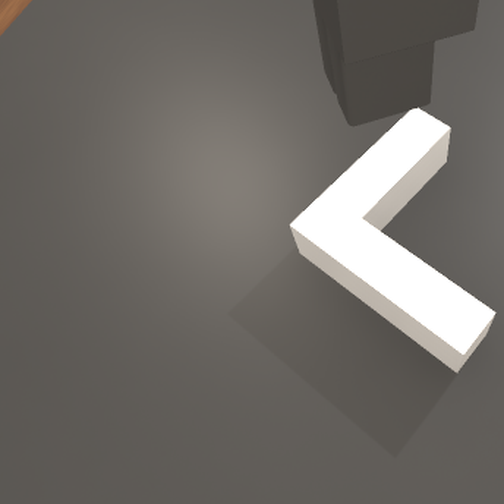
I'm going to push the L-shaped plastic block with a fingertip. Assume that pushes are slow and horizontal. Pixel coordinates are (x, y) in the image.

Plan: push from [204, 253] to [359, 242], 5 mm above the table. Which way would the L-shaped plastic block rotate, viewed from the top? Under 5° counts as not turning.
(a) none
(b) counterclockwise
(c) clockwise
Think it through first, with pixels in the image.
In the image, it goes mostly right.
The center of mass is at [389, 233]. Projected to the push's height, it's at [389, 241].
The push's line passes through the center of mass.
Pushing right, through the center of mass, slides it with almost no turn.
Answer: a
